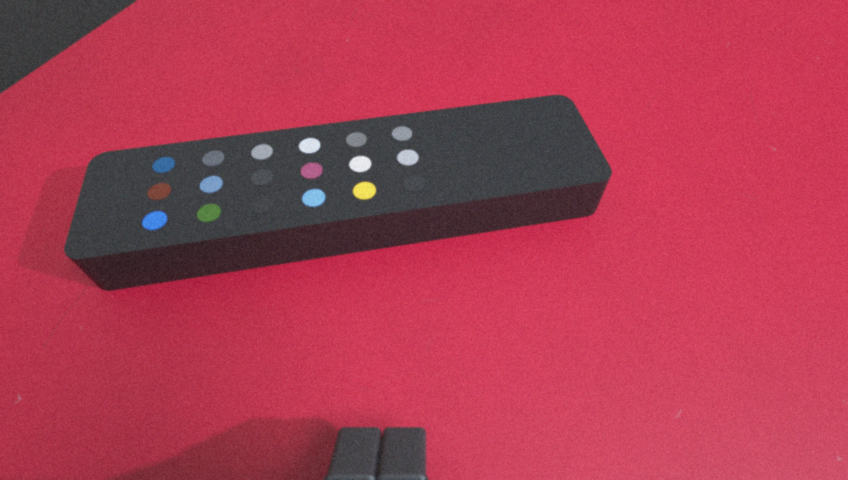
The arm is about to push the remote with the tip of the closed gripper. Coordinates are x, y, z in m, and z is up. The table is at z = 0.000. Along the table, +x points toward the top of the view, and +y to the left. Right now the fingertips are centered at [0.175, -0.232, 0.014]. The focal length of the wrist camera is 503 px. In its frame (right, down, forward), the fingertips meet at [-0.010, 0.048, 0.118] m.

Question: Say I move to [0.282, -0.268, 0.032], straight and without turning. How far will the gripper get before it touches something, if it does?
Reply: All the way
